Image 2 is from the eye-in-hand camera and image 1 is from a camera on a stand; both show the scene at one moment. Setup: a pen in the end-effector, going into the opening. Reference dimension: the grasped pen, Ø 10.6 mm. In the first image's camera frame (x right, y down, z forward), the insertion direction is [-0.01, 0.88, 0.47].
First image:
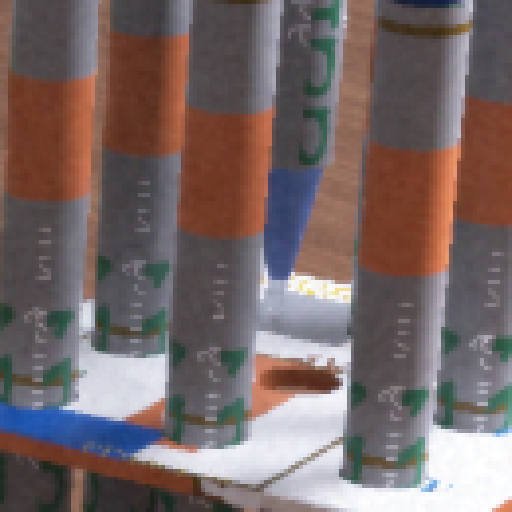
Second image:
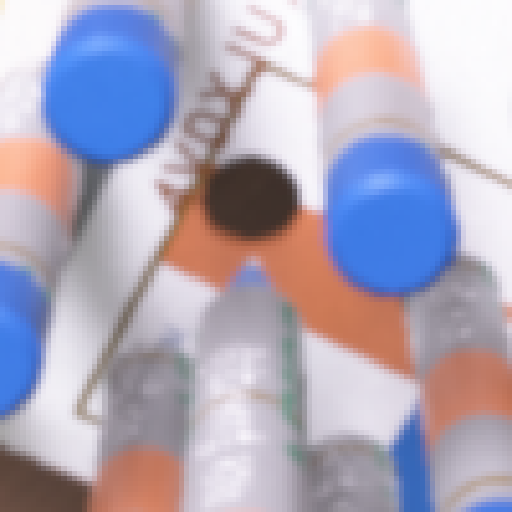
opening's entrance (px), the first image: [299, 381]
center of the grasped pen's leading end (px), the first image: [275, 314]
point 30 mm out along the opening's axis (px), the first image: [317, 149]
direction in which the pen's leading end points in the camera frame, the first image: [-0.03, 0.88, 0.47]
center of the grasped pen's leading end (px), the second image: [251, 263]
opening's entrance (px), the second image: [252, 202]
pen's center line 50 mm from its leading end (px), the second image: [247, 466]
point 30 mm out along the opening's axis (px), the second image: [252, 307]
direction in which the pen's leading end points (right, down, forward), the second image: [0.06, -0.52, 0.85]
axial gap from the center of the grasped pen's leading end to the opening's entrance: 8.6 mm
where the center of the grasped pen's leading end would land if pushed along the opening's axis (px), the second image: [251, 234]
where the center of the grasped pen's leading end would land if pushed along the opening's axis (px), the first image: [270, 379]

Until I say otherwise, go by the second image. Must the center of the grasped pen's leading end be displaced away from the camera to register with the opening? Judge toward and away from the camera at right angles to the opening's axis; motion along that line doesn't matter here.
no

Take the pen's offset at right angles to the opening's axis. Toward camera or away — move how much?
3.7 mm toward the camera.
